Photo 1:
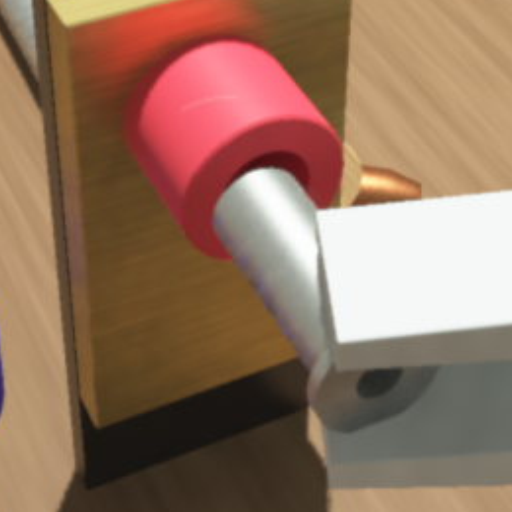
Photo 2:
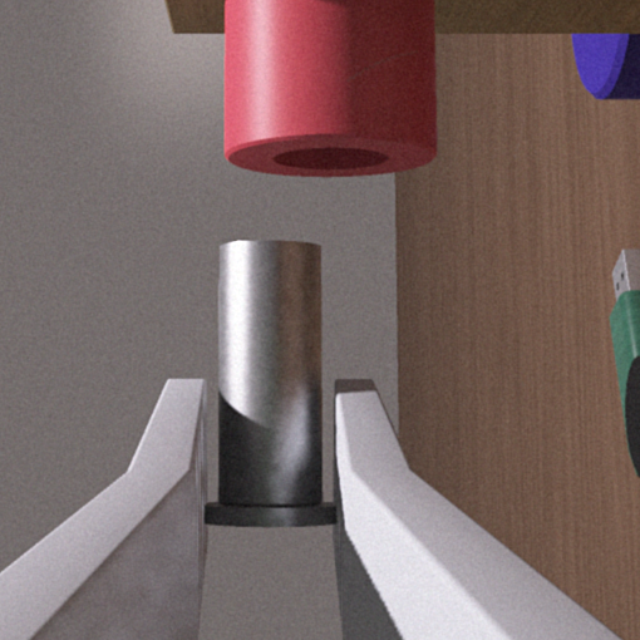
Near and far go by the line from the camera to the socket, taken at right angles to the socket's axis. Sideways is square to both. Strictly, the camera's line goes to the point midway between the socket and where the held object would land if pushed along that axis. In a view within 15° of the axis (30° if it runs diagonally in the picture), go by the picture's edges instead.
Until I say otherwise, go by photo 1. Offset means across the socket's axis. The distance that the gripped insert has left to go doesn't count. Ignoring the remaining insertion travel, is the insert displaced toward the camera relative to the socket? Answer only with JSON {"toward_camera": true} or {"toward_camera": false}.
{"toward_camera": true}

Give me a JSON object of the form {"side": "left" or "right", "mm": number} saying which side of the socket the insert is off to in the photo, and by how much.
{"side": "left", "mm": 2.2}
